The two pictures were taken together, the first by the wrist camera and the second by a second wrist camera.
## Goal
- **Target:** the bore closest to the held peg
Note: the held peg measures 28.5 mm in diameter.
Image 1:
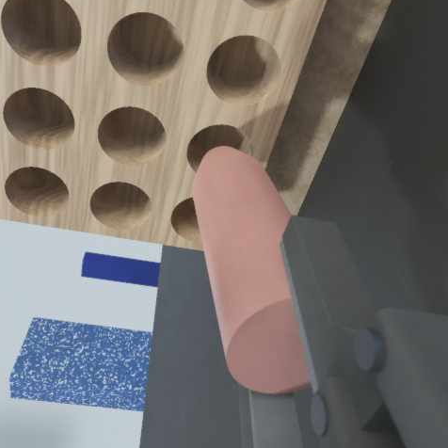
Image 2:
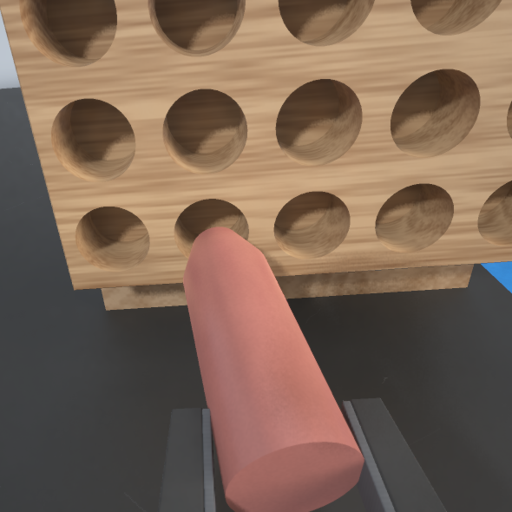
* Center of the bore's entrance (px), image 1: (220, 153)
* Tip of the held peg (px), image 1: (222, 166)
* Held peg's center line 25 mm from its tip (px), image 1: (234, 199)
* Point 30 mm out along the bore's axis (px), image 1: (223, 197)
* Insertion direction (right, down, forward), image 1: [-0.01, -0.48, 0.87]
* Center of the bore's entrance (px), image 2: (211, 233)
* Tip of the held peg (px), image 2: (216, 248)
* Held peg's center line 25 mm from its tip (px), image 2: (231, 292)
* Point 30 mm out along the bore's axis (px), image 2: (214, 276)
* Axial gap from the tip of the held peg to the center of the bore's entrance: 11.6 mm
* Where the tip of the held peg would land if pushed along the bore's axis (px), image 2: (215, 233)
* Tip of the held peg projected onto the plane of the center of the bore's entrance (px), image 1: (220, 151)
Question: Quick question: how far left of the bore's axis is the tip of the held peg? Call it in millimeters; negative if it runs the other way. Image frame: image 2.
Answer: -1.4
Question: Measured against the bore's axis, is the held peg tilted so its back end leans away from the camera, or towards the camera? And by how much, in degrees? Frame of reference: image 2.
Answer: Away, 6 degrees
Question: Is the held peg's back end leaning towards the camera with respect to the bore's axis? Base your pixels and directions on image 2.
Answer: No
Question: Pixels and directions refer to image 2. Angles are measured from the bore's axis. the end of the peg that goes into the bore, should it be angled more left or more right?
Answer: right
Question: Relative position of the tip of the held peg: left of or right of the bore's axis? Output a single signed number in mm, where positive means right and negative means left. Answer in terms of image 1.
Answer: +0.5
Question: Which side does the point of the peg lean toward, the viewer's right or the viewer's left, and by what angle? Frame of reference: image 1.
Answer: The viewer's left, 8°
